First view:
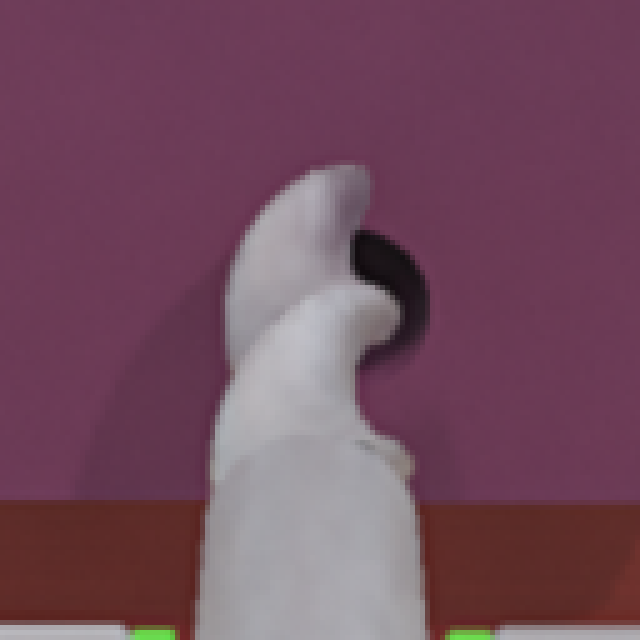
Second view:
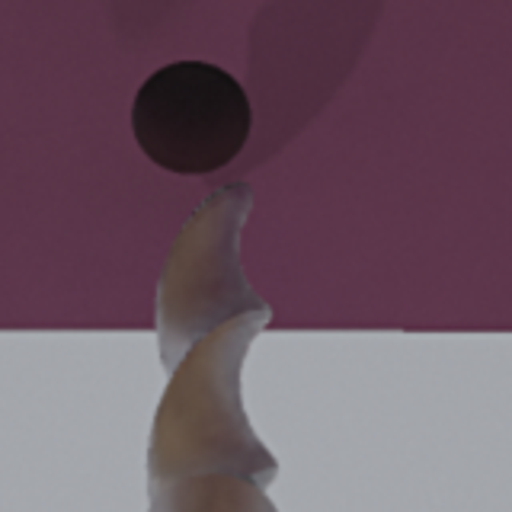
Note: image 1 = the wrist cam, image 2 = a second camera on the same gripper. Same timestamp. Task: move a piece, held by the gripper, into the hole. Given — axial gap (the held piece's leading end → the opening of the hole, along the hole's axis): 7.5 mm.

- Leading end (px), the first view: [312, 229]
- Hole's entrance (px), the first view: [345, 309]
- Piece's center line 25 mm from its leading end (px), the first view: [312, 339]
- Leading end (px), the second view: [213, 222]
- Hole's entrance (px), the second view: [191, 118]
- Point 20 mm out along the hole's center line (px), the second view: [188, 199]
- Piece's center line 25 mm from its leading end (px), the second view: [213, 337]
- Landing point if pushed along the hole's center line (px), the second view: [214, 192]
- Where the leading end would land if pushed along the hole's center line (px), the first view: [312, 200]

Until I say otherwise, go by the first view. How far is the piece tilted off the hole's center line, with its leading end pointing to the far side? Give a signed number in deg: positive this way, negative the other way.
0

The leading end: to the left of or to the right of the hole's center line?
Left

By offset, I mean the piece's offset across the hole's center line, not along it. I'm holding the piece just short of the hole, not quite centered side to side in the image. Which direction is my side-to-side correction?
Rightward.

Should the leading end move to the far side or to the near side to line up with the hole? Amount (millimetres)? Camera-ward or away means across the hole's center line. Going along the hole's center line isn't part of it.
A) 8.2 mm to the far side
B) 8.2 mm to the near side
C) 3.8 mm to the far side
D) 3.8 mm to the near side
A

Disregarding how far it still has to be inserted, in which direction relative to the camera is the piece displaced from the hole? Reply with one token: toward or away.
toward

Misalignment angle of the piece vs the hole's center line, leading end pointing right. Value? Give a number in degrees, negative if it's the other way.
0

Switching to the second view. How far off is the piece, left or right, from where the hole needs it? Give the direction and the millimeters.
2.5 mm right
